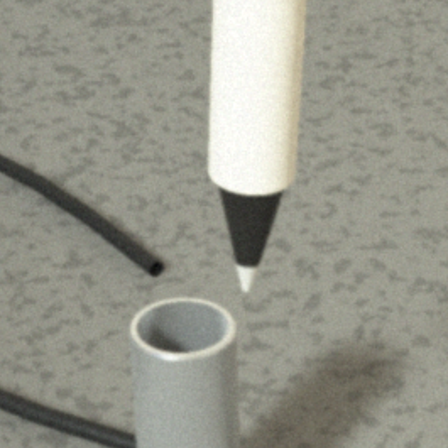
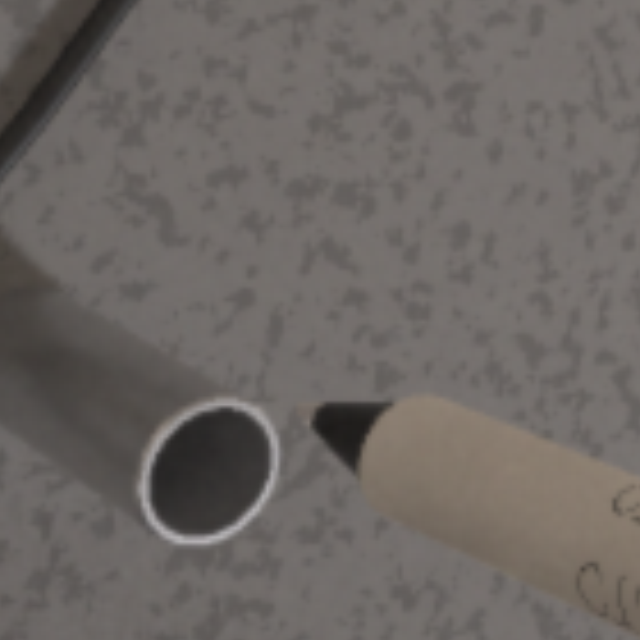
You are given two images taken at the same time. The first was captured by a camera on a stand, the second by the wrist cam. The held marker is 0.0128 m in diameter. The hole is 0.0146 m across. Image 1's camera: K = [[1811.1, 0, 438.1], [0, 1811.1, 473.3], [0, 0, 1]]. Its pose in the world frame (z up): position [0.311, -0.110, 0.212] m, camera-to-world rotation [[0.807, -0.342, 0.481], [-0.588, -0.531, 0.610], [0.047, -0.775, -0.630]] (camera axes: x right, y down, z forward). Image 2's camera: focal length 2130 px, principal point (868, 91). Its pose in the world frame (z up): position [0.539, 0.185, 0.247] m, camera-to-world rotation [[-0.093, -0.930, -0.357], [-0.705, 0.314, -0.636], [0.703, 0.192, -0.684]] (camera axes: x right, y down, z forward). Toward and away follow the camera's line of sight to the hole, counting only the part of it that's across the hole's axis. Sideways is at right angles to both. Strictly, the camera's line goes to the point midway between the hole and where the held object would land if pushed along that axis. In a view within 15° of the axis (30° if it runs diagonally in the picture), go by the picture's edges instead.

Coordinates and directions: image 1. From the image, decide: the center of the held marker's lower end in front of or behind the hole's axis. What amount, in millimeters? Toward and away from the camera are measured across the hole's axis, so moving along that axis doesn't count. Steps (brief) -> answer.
Image 1: leading end at (246, 289), hole at (182, 326)
Image 2: leading end at (300, 407), hole at (211, 472)
Let g be the gap along the axis, d the offset away from image 1's camera, and s the offset to the right in image 1
s ≈ 10.2 mm
In image 1 it looks 5.3 mm out along the axis: 0.82 g + 0.57 d - 0.01 s = 5.3
In image 2 it looks 3.8 mm out along the axis: 0.58 g - 0.74 d - 0.34 s = 3.8
Solving: g = 8.7 mm, d = -3.0 mm
Answer: In front, 3.0 mm

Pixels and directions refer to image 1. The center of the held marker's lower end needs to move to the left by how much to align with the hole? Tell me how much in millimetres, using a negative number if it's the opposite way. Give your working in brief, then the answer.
Leading end at (246, 289), hole at (182, 326)
Gap along the axis ≈ 8.6 mm
Pushed straight in, it lands at (247, 335)
Its miss has a component of 64.6 px to the right
Scale that way ≈ 6.36 px/mm
Offset = 64.6 / 6.36 = 10.2 mm
Answer: 10.2

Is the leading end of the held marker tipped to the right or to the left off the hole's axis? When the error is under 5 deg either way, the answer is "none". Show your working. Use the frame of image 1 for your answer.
Leading end at (246, 289)
30 mm back along its center line: (254, 116)
If it were straight, that would be at (242, 115)
The difference has a component of 12.0 px to the right
At about 6.95 px/mm, that's 12.0 / 6.95 = 1.7 mm
Its tail end leans asin(1.7 / 30) = 3° that way, so its leading end points to the left
Answer: none

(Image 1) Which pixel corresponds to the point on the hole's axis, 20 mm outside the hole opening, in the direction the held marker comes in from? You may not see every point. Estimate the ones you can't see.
(177, 217)

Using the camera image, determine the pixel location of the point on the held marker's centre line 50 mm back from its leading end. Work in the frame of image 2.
(600, 539)

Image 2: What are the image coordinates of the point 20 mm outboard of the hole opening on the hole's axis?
(307, 534)

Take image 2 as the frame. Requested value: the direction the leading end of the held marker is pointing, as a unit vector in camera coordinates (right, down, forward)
[-0.72, -0.14, 0.68]

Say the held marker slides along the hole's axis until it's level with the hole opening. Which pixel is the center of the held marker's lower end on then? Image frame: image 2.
(259, 384)

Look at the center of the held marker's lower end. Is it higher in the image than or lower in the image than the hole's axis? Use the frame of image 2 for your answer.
Higher
